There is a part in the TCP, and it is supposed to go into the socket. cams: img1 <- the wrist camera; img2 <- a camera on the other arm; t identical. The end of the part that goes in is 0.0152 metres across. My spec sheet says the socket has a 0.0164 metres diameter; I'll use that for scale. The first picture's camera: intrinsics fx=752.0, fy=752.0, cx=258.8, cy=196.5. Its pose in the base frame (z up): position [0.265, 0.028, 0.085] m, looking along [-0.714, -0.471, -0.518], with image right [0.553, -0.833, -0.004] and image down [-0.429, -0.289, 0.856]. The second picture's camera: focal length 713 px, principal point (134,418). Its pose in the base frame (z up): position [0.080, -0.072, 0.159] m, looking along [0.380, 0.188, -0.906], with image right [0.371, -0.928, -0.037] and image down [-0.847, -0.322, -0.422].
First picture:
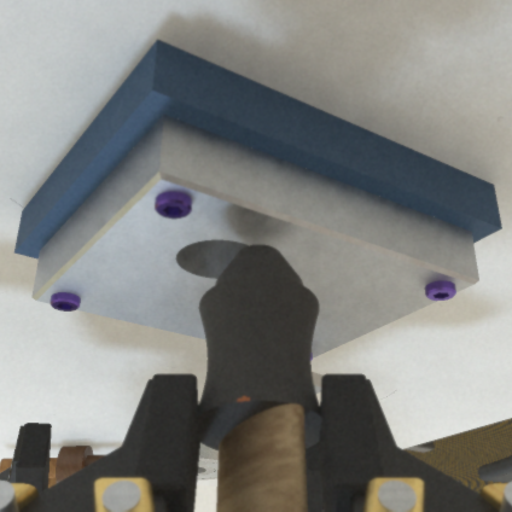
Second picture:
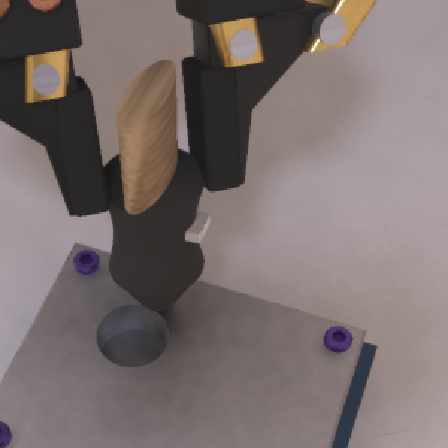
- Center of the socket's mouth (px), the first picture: (219,260)
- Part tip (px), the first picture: (259,257)
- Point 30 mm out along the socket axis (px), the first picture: (214,422)
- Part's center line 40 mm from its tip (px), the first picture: (259,485)
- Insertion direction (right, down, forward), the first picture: [0.00, -0.86, 0.52]
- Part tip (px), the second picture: (158,297)
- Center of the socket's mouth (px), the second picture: (132,335)
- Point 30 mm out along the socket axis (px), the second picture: (126,249)
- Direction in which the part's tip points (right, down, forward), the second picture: [0.07, 0.56, 0.83]
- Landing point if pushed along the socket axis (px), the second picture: (158,304)
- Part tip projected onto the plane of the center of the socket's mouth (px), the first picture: (259,243)
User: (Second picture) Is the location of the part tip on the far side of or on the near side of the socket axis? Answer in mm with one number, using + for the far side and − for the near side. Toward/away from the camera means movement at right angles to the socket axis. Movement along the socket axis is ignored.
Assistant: 8
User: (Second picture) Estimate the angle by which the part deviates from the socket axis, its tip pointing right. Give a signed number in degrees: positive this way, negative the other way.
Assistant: 1
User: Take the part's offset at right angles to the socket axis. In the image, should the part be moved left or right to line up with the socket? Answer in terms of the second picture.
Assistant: Left
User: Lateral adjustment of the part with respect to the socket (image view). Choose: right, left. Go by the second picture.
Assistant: Left
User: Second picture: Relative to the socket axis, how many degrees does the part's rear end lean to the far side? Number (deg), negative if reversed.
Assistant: 9
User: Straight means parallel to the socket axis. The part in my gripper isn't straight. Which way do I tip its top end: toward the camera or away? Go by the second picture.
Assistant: Toward the camera.
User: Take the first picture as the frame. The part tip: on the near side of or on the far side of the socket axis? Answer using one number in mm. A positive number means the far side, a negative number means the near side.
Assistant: -7
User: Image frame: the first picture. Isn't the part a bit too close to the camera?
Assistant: Yes
